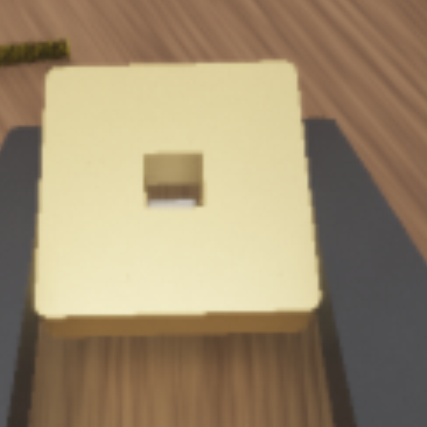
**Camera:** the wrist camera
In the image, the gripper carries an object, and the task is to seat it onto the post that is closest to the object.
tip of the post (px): (172, 221)
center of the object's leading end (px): (174, 209)
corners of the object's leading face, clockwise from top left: (55, 103), (288, 97), (310, 331), (45, 338)
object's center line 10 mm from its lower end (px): (174, 183)
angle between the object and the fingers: 68.1 degrees
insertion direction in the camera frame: [0.00, 0.50, 0.87]
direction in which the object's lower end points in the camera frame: [0.02, 0.50, 0.86]
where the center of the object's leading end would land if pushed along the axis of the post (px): (174, 215)
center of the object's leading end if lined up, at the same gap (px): (172, 216)
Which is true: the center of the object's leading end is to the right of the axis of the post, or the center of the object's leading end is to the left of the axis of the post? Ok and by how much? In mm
0.4 mm right
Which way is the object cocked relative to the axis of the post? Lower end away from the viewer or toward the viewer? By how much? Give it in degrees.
0.4 degrees toward
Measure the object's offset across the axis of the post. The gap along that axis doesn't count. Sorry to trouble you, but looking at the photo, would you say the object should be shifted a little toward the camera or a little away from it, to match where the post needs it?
toward
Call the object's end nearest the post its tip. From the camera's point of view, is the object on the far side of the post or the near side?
The far side
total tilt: 1.0 degrees
